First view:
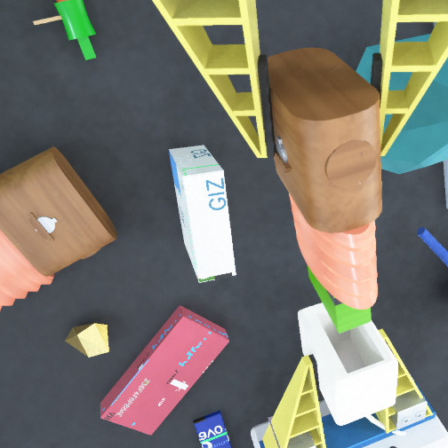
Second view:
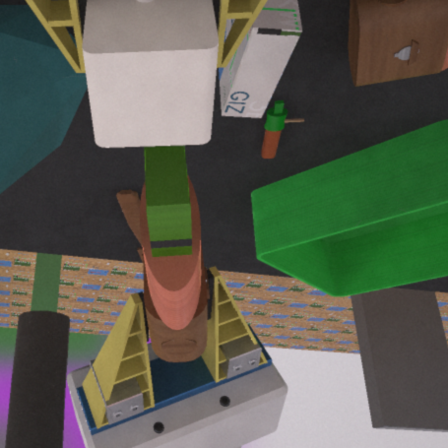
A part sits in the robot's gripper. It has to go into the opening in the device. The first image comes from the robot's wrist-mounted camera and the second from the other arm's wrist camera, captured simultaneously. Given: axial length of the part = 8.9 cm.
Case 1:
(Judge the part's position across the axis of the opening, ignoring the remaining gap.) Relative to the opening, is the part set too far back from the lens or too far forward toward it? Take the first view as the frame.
Too far forward toward the lens, 3.9 mm.

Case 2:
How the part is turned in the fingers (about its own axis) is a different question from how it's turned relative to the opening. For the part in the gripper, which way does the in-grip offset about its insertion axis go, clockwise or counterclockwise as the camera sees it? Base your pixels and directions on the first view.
counterclockwise

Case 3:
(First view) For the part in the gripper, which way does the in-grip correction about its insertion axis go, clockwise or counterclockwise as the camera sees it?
clockwise

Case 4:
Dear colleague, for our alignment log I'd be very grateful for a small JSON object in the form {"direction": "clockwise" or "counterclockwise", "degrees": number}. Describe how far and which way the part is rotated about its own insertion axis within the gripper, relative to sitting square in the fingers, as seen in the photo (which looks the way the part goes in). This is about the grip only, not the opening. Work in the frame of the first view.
{"direction": "counterclockwise", "degrees": 20.6}

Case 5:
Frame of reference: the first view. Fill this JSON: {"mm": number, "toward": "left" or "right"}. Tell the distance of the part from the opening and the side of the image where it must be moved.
{"mm": 3.3, "toward": "right"}

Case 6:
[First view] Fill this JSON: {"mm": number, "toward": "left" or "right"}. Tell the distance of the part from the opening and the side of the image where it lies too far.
{"mm": 3.3, "toward": "left"}

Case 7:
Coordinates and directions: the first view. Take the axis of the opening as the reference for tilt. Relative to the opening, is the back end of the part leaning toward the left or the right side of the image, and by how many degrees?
Toward the left side, 2.6 degrees
